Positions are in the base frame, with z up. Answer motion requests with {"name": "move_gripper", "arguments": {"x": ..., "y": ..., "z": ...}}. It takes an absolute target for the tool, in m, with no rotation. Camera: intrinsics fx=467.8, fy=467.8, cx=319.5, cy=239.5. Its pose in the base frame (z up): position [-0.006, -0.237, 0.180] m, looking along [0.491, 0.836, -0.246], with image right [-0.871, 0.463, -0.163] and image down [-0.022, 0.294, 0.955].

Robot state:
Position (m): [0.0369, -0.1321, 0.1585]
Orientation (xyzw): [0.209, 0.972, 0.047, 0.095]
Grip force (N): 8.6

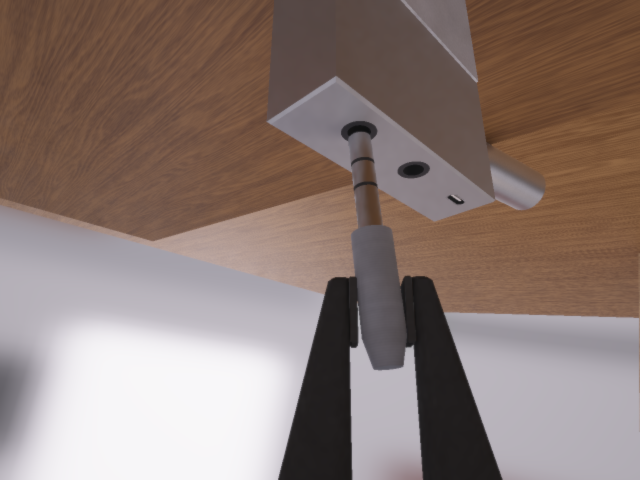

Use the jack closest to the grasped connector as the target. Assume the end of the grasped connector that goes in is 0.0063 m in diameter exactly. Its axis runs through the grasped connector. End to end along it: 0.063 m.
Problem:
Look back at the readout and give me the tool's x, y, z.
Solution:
[0.0369, -0.1321, 0.1585]

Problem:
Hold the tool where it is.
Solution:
{"name": "move_gripper", "arguments": {"x": 0.0369, "y": -0.1321, "z": 0.1585}}

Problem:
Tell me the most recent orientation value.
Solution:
[0.209, 0.972, 0.047, 0.095]

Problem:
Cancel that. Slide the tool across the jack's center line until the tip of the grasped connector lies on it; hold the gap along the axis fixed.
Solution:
{"name": "move_gripper", "arguments": {"x": 0.0369, "y": -0.1321, "z": 0.1585}}
